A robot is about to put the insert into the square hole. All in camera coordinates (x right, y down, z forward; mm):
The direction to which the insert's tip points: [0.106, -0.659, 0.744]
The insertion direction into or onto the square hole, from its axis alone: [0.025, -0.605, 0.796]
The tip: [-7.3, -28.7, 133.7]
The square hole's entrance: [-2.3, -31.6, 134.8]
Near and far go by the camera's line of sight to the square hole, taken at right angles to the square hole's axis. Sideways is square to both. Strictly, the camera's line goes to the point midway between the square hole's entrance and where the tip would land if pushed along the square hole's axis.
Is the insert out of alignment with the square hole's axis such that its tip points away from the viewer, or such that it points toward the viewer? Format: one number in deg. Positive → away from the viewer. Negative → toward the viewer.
-5

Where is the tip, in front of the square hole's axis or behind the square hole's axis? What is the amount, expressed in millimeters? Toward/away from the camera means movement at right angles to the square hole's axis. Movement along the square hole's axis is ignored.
Behind, 2 mm

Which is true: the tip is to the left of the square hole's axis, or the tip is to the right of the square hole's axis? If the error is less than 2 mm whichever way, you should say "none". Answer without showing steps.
Left

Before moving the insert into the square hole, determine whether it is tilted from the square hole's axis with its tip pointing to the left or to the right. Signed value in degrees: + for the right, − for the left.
4
